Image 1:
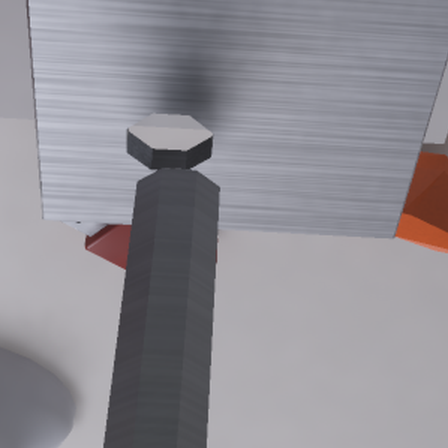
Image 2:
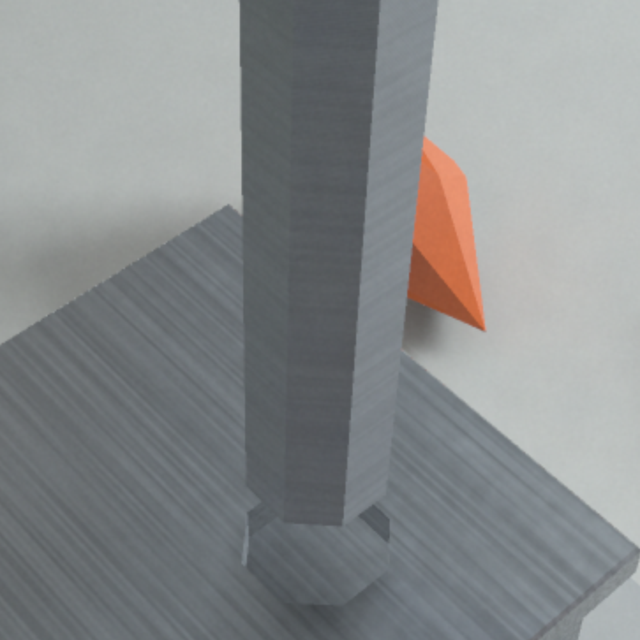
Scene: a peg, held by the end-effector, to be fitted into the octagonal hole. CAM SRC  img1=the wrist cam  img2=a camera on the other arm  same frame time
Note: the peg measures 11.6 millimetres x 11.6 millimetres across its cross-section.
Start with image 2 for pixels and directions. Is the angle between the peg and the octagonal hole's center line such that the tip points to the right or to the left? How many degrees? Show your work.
Tip at (317, 468)
30 mm back along its center line: (329, 218)
If it were straight, that would be at (314, 221)
The difference has a component of 15.2 px to the right
At about 14.45 px/mm, that's 15.2 / 14.45 = 1.1 mm
Its back end leans asin(1.1 / 30) = 2° that way, so its tip points to the left
Answer: left, 2°
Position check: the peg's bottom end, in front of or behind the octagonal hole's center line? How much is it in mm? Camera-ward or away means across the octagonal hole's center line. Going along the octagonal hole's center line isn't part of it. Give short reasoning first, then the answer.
Image 2: tip at (317, 468), octagonal hole at (316, 540)
Image 1: tip at (178, 192), octagonal hole at (169, 143)
Let g be the gap along the axis, d the offset away from image 2's camera, and s the offset to the right in image 2
s ≈ 0.2 mm
In image 2 it looks 6.0 mm out along the axis: 0.53 g + 0.85 d = 6.0
In image 1 it looks 6.8 mm out along the axis: 0.76 g + 0.41 d + 0.5 s = 6.8
Solving: g = 7.5 mm, d = 2.4 mm
Answer: behind, 2.4 mm
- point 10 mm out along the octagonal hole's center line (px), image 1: (164, 199)
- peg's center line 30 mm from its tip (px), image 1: (159, 401)
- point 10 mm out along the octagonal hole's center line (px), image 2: (315, 475)
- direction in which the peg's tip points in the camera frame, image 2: [-0.04, 0.64, 0.77]
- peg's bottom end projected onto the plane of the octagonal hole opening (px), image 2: (318, 517)
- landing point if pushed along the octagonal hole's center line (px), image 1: (181, 151)
